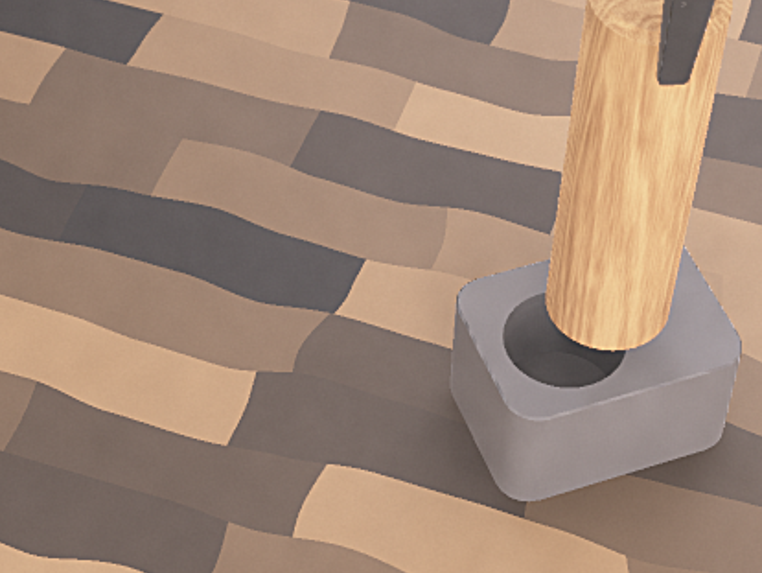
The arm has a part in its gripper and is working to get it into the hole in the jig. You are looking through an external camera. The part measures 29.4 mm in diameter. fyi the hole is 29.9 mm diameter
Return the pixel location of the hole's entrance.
(564, 338)
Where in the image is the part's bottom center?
(606, 307)
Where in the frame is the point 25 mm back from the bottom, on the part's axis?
(618, 236)
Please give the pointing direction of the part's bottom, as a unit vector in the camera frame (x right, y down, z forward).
[-0.05, 0.65, 0.76]
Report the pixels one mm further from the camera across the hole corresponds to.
3.2
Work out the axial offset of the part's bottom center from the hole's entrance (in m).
0.0102
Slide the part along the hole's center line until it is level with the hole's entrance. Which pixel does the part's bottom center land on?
(602, 334)
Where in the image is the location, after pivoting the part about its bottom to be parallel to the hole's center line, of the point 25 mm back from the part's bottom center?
(617, 236)
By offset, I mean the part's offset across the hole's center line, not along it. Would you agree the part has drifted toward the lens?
No
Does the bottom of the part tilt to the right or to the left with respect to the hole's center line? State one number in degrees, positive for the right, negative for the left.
-1
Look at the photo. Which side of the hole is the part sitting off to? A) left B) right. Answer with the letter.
B
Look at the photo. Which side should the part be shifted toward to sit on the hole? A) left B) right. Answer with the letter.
A
